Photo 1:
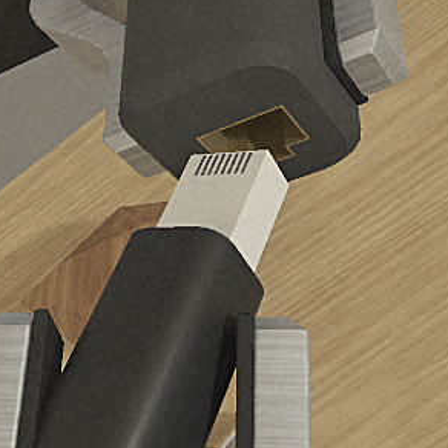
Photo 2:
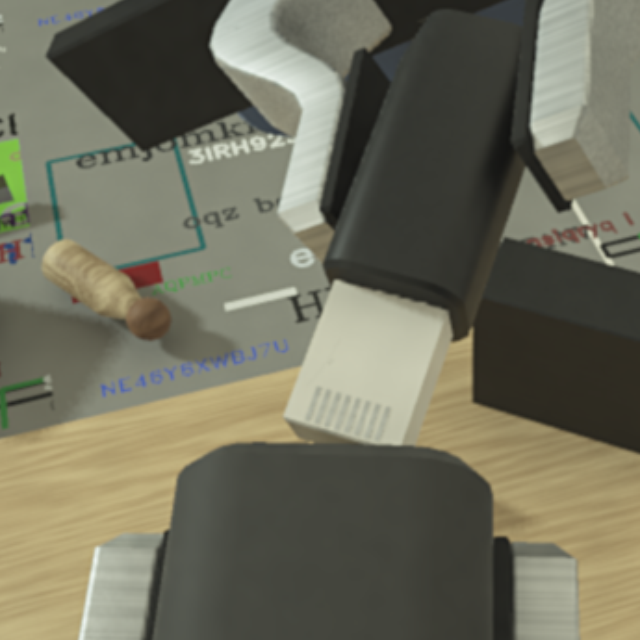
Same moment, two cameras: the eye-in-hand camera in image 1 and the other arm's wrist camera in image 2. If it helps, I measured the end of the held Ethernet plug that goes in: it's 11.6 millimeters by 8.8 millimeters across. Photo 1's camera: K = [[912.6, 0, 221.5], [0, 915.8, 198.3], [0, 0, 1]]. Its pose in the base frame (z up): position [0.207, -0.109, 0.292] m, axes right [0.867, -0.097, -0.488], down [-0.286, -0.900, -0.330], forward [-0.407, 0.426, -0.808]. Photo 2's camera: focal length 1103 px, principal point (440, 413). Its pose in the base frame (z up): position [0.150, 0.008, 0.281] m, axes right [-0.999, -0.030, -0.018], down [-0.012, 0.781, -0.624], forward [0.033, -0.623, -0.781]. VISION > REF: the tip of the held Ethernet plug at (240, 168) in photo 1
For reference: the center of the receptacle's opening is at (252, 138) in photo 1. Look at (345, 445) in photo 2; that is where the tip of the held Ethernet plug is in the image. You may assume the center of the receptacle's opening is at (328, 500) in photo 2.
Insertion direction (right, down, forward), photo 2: [-0.03, 0.89, -0.46]
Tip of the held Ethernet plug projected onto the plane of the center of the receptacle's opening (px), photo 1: (239, 136)
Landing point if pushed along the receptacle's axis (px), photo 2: (341, 495)
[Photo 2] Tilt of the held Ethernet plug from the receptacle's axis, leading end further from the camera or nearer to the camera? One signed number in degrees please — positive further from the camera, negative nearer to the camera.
13
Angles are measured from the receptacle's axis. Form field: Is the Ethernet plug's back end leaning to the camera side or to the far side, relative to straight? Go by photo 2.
The back end leans 13° to the camera side.
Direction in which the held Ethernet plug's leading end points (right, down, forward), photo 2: [-0.31, 0.91, -0.26]
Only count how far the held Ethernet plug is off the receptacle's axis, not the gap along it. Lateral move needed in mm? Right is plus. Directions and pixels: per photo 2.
-1 mm
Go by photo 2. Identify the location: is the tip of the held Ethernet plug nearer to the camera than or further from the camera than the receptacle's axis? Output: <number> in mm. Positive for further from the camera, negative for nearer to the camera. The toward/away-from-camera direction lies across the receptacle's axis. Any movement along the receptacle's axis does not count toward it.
-1
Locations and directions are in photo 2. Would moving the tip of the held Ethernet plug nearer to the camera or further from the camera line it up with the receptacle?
Further
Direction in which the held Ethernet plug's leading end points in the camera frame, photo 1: [0.34, -0.76, 0.55]
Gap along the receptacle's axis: 5 mm
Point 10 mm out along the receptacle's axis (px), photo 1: (254, 200)
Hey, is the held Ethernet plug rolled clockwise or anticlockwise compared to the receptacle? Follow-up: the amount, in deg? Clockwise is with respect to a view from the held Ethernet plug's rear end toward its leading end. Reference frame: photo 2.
Clockwise, 3 degrees
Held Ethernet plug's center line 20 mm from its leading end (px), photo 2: (411, 262)
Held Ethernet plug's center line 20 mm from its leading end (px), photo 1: (183, 296)
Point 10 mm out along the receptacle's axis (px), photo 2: (336, 406)
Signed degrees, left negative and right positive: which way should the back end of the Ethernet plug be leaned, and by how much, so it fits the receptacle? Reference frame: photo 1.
+20°
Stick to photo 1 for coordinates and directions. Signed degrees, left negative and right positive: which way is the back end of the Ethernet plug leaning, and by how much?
-20°
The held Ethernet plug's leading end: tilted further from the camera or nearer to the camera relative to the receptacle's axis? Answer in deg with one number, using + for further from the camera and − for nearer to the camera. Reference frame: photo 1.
2
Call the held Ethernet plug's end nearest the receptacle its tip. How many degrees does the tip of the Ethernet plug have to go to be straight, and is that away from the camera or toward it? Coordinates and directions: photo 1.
2°, toward the camera
